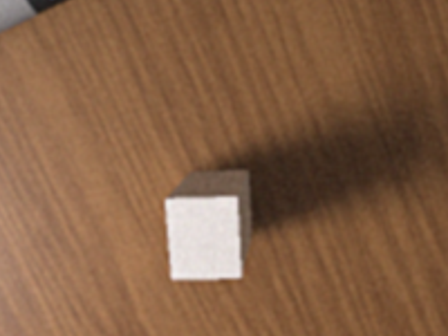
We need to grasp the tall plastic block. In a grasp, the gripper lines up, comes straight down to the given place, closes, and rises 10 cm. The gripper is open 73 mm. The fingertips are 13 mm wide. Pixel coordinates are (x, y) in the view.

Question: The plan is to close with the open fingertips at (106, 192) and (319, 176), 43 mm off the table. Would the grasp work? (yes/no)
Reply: yes
